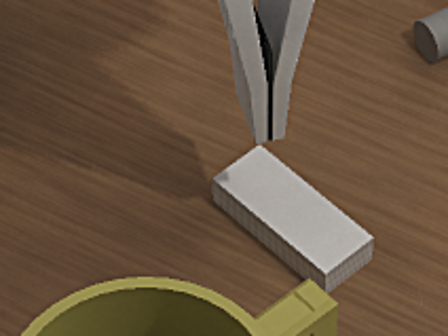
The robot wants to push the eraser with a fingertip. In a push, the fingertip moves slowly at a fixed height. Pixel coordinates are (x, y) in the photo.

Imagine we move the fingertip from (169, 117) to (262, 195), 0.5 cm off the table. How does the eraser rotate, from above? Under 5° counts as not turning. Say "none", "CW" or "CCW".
none
